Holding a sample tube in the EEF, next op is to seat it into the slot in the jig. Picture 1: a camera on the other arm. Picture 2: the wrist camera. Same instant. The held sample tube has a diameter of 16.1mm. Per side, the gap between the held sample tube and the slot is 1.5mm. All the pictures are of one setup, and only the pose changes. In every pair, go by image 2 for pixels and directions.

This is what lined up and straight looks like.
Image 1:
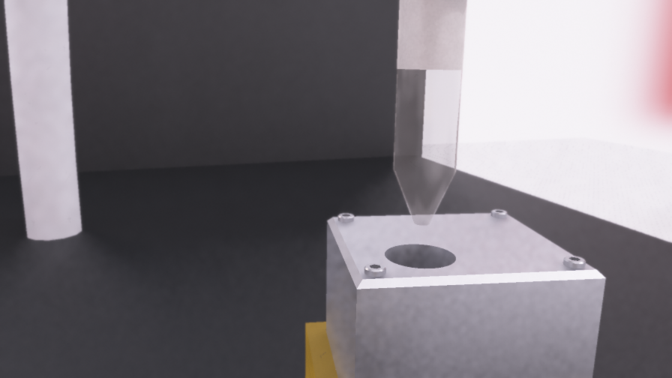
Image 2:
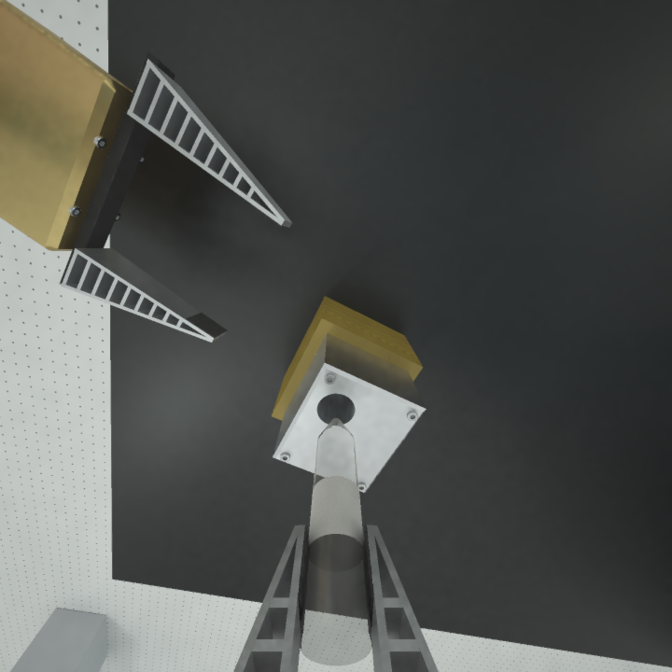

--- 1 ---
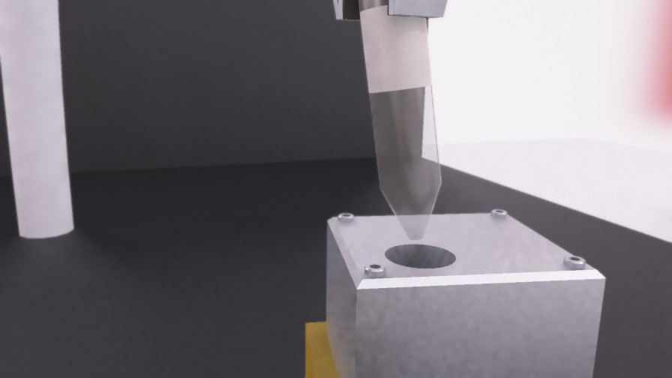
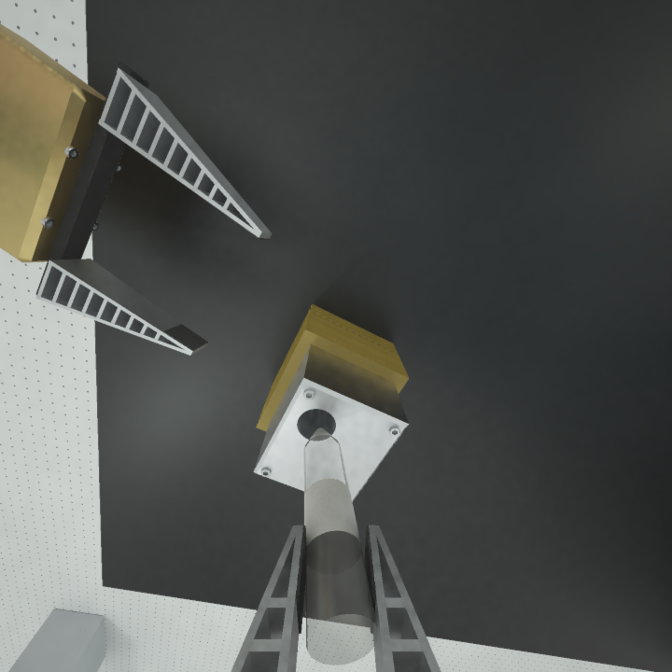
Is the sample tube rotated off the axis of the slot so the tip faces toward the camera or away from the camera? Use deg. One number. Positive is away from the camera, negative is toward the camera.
+6
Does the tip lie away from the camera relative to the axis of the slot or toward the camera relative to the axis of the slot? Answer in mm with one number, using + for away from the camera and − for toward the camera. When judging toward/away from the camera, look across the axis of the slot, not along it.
0
